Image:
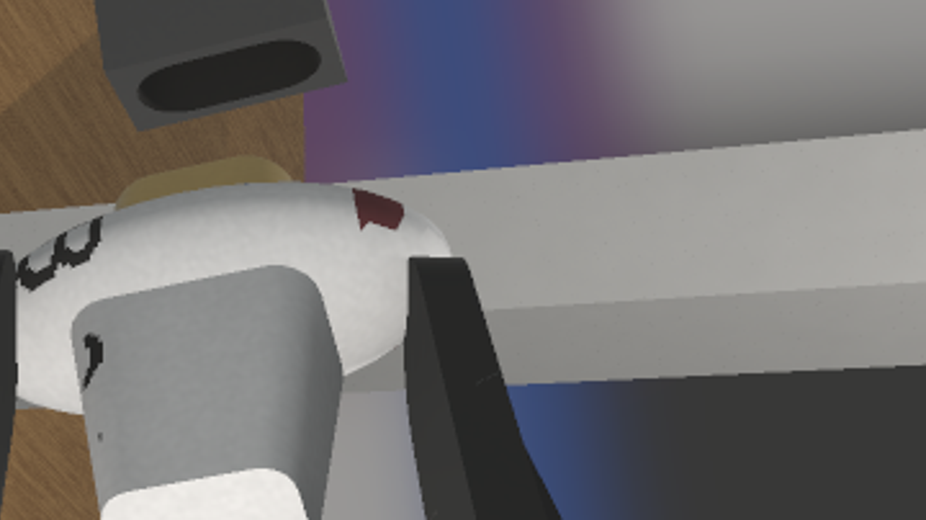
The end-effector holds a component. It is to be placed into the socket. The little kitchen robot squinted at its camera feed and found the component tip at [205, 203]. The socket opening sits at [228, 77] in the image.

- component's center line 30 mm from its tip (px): [207, 428]
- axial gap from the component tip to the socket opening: 12.3 mm
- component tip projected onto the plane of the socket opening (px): [184, 88]
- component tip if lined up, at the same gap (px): [251, 192]
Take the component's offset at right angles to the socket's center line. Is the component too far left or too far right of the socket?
left
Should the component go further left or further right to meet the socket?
right
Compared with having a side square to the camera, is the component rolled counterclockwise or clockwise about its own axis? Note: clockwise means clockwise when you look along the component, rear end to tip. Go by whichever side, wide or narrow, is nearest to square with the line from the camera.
counterclockwise
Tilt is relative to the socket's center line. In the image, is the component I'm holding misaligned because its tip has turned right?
Yes
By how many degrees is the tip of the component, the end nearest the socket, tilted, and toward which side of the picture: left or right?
5° to the right
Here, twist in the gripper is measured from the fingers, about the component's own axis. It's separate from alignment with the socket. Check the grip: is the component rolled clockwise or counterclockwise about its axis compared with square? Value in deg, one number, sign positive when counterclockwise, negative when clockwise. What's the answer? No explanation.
+14
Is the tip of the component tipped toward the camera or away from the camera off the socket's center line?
away
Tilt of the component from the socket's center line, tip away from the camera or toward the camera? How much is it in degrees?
away, 33°
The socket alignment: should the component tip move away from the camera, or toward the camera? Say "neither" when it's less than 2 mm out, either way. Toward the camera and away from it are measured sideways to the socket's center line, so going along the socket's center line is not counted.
neither
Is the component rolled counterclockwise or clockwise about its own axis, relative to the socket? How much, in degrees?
0°
